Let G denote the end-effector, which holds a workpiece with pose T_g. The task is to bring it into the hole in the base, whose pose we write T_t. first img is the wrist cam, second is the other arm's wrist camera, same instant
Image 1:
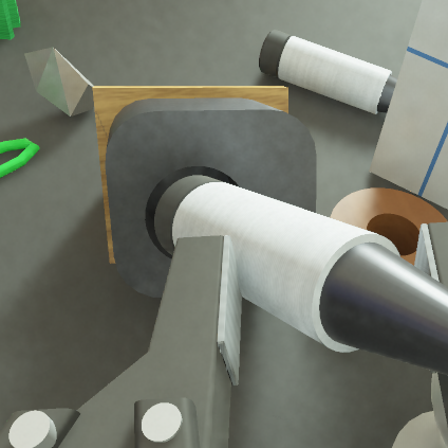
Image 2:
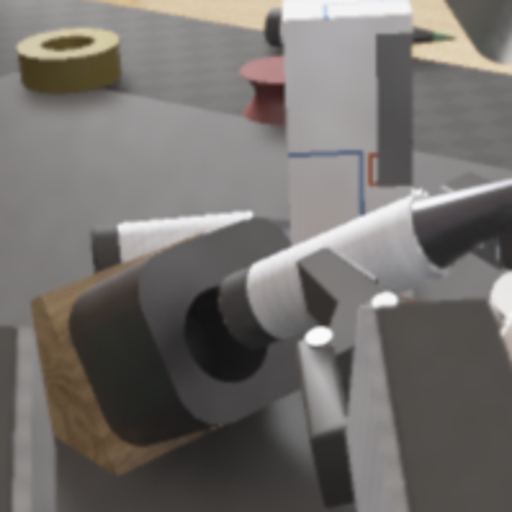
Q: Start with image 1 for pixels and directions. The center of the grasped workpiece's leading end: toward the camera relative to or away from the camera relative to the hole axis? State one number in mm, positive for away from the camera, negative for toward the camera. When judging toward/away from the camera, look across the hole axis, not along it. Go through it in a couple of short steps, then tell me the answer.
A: Image 1: leading end at (192, 216), hole at (198, 216)
Image 2: leading end at (241, 313), hole at (227, 334)
Let g be the gap along the axis, d the offset away from image 1's camera, and s the offset to the right in image 1
s ≈ -1.0 mm
In image 1 it looks -0.4 mm out along the axis: 0.28 g + 0.96 d + 0.01 s = -0.4
In image 2 it looks 4.8 mm out along the axis: 0.56 g + 0.31 d + 0.77 s = 4.8
Solving: g = 12.1 mm, d = -3.9 mm
=> -3.9
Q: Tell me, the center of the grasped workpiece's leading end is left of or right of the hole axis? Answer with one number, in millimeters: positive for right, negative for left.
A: -1.0
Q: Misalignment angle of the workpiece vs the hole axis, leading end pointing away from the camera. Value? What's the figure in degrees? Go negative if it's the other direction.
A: -8
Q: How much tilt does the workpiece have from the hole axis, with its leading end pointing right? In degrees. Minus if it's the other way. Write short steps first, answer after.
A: Leading end at (192, 216)
50 mm back along its center line: (356, 291)
If it were straight, that would be at (234, 315)
The difference has a component of 124.9 px right
At about 7.3 px/mm, that's 124.9 / 7.3 = 17.1 mm
Its rear end leans asin(17.1 / 50) = 20° that way, so its leading end points left
=> -20
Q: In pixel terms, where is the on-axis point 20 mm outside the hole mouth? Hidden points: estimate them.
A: (209, 242)
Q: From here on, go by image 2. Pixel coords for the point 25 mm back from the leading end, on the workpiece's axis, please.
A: (330, 276)
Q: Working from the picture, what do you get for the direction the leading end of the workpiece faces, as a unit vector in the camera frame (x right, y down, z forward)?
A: [-0.75, 0.31, 0.59]
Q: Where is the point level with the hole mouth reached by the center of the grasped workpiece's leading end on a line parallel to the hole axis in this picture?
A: (214, 324)
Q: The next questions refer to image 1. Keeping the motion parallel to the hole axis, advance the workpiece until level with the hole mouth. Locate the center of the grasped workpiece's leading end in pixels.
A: (187, 203)
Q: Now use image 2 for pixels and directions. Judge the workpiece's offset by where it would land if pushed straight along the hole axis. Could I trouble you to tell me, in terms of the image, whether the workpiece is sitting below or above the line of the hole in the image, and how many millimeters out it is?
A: Above, 3.2 mm
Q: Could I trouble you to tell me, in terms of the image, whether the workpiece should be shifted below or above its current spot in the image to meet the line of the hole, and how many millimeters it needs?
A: Below, 3.2 mm
